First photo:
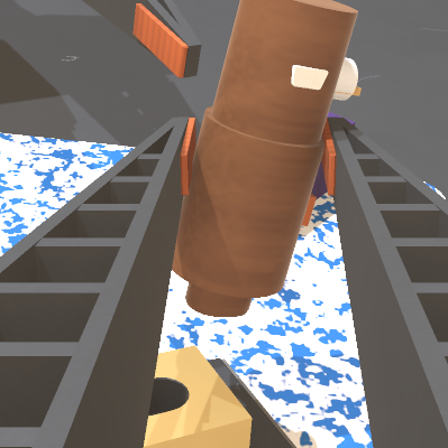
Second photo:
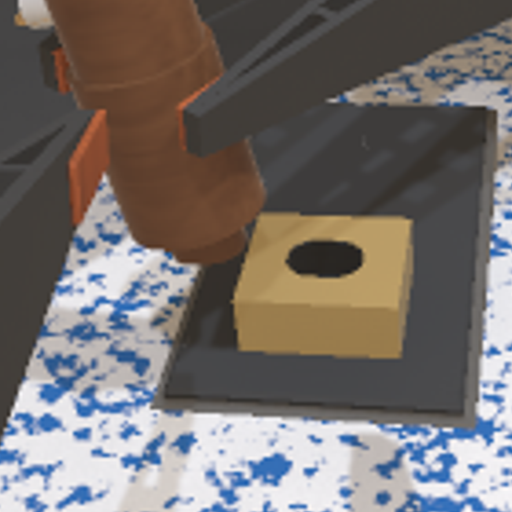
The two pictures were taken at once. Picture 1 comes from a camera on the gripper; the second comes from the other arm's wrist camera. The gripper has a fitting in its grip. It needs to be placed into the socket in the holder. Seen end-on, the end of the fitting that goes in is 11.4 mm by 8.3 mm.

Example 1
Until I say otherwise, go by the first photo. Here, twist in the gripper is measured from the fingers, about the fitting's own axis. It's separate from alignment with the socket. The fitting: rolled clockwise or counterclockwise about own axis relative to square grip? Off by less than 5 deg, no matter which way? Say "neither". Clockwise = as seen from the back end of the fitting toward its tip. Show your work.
Across its tip, its midline runs from [187, 304] to [244, 305]
Square in the fingers, that would run from [185, 297] to [247, 312]
So it's rolled about 26° counterclockwise
Answer: counterclockwise
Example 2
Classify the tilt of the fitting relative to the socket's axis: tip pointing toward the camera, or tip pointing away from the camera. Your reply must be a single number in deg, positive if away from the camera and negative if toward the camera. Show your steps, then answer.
If it were straight, the fitting would be seen about 60° from end-on
It's seen about 64° from end-on
Its back end leans 64 - 60 = 4° away from the camera, so its tip points toward the camera
Answer: -4
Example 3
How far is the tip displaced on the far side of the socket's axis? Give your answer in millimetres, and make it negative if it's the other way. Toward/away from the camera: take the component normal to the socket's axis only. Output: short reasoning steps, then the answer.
The first photo: tip at [216, 304], socket at [151, 396]
The second photo: tip at [210, 248], socket at [325, 258]
Let g be the gap along the axis, d the offset away from the first photo's camera, and s the offset to the right in the first photo
s ≈ 9.7 mm
In the first photo it looks 15.0 mm out along the axis: 0.81 g + 0.59 d - 0.02 s = 15.0
In the second photo it looks 2.9 mm out along the axis: 0.78 g - 0.5 d + 0.38 s = 2.9
Solving: g = 8.2 mm, d = 14.4 mm
Answer: +14.4
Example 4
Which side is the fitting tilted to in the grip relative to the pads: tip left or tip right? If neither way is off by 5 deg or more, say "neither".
left
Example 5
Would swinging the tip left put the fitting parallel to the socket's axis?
no
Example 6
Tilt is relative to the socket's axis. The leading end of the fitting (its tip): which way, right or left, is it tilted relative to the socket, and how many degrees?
Left, 11°
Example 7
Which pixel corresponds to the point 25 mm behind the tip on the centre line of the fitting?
[254, 168]
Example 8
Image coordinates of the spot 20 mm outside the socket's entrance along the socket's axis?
[156, 283]
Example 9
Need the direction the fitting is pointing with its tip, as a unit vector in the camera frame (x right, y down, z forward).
[-0.26, 0.93, 0.27]
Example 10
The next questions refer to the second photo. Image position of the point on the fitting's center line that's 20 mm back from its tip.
[168, 132]
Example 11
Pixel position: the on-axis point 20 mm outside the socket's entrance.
[315, 149]
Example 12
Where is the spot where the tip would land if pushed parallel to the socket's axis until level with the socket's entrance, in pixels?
[217, 292]
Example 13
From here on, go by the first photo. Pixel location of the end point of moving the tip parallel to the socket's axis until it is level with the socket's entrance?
[213, 347]
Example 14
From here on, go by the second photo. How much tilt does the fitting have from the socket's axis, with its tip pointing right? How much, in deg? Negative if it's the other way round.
+10
